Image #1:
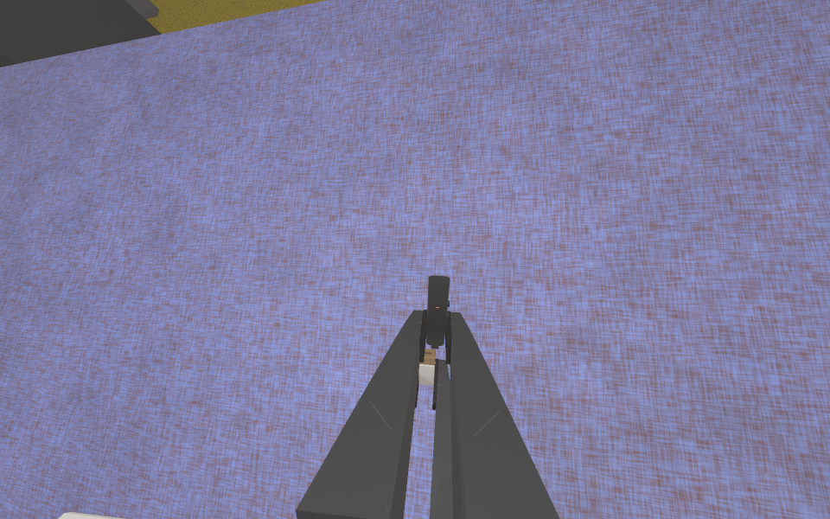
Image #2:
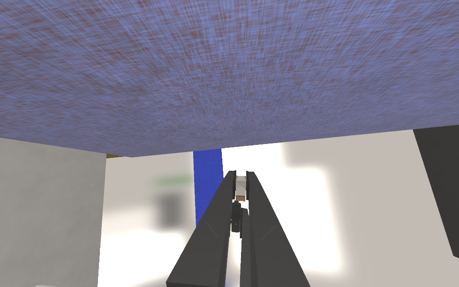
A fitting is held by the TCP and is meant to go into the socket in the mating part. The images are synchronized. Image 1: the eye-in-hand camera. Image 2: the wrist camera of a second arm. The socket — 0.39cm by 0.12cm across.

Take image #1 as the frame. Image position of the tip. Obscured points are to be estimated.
(434, 348)

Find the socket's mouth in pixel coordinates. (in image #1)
(427, 352)

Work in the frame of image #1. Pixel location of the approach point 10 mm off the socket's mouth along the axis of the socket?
(427, 338)

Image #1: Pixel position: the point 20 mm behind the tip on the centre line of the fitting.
(436, 318)

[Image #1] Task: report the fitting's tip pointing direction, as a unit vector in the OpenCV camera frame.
[0.00, 0.81, 0.59]

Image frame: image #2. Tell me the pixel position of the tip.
(236, 200)

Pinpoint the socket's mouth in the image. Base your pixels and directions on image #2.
(240, 198)

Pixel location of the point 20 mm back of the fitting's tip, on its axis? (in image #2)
(236, 215)

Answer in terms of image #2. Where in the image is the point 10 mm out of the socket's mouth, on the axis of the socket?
(240, 206)

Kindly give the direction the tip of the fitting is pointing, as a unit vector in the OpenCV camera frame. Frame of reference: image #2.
[0.00, -0.86, -0.51]

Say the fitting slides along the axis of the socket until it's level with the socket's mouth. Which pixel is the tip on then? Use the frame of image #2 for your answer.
(236, 198)

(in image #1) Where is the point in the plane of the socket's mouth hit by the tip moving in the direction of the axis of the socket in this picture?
(434, 352)

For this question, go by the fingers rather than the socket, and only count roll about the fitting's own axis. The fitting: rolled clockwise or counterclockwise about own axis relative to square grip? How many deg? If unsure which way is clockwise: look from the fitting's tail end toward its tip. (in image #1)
Hard to tell from this view: probably between 31° clockwise and 5° counterclockwise. A closer look or another angle would help.

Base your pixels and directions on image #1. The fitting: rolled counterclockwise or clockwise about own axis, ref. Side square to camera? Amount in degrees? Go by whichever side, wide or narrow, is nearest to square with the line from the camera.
Hard to tell from this view: probably between 32° clockwise and 5° counterclockwise. I'd look again from closer, or from another side.

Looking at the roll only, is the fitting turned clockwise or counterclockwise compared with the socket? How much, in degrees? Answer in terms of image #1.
Unclear from this view: probably between 25° clockwise and 12° counterclockwise. A closer look or another angle would help.

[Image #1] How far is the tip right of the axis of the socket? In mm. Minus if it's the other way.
3.4

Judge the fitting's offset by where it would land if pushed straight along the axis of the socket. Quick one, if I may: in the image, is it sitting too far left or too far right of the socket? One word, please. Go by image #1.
right

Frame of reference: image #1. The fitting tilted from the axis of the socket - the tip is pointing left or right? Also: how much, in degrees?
1° left

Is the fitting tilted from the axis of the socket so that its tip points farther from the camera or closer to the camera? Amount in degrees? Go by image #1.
1° farther

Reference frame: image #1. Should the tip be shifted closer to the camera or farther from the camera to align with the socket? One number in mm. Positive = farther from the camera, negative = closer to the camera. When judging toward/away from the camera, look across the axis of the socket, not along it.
-0.3

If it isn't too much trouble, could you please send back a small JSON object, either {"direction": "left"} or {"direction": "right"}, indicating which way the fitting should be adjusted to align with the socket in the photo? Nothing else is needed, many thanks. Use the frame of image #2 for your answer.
{"direction": "right"}

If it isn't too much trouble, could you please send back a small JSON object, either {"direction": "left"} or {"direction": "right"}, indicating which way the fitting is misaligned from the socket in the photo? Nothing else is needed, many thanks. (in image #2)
{"direction": "left"}
